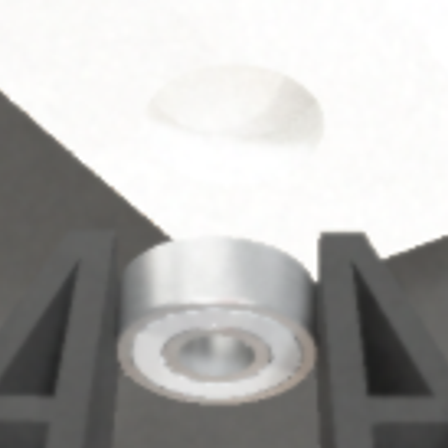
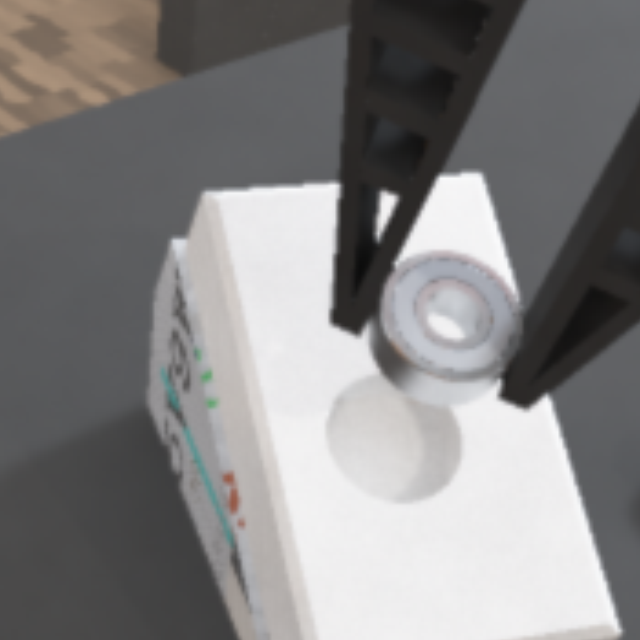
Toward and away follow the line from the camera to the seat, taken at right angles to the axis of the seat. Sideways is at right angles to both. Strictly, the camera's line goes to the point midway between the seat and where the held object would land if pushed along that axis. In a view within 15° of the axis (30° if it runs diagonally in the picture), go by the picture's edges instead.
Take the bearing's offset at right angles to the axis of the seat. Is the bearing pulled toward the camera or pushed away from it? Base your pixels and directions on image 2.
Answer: pushed
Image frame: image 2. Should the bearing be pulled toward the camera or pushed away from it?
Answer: pulled
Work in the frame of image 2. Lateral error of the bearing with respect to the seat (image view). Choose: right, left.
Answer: Left
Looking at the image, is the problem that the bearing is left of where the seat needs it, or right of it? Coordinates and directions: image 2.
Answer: It's left of it.
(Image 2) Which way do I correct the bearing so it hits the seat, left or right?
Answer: right
